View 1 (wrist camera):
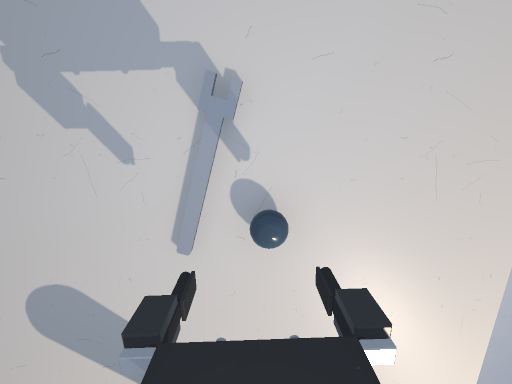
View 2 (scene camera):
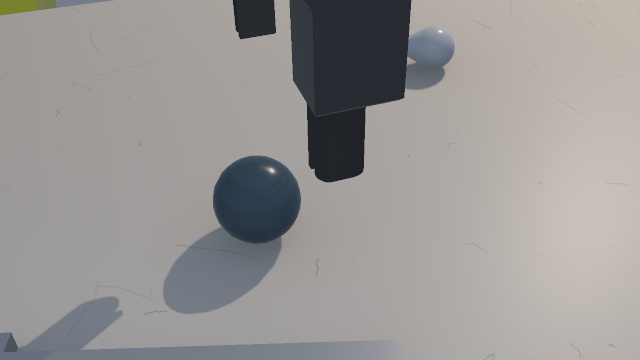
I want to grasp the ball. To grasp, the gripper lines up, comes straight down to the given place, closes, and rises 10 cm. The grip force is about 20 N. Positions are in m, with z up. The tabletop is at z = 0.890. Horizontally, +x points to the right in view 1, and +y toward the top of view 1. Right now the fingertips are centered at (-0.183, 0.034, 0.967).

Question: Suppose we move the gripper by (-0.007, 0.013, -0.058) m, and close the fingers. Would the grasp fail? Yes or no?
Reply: No
